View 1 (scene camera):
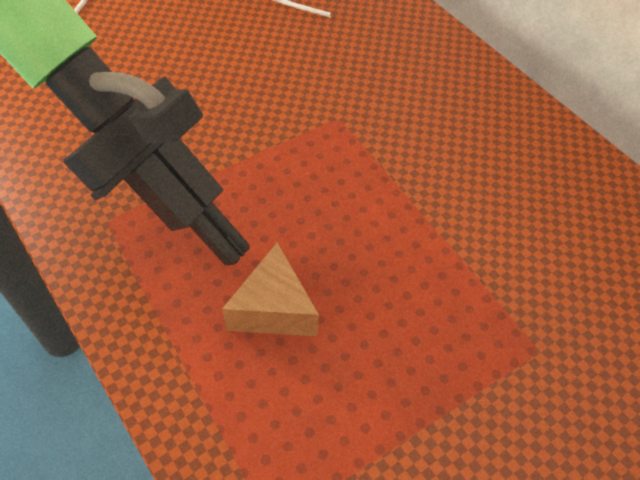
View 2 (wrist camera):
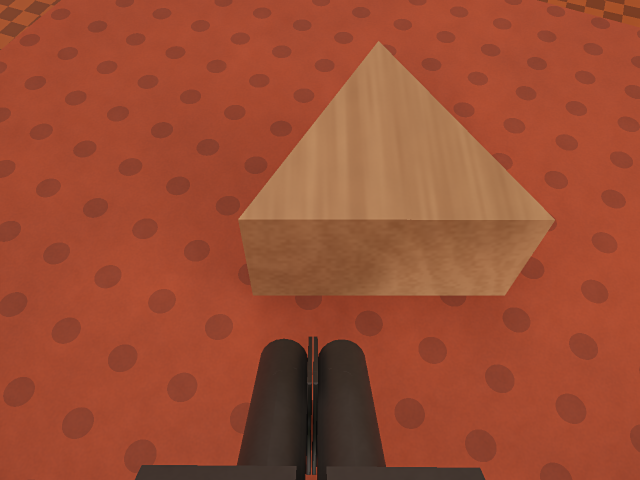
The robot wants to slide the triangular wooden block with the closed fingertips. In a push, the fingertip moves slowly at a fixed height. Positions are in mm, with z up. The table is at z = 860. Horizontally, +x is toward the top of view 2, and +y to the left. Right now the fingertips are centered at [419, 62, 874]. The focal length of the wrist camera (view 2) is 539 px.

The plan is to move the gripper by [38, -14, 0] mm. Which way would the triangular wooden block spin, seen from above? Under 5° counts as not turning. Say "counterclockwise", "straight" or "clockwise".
straight

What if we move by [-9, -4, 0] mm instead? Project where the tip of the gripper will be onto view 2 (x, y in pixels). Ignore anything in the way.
[329, 415]

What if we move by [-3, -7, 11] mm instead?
[344, 374]

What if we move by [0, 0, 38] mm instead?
[313, 308]

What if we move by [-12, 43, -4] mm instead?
[130, 433]
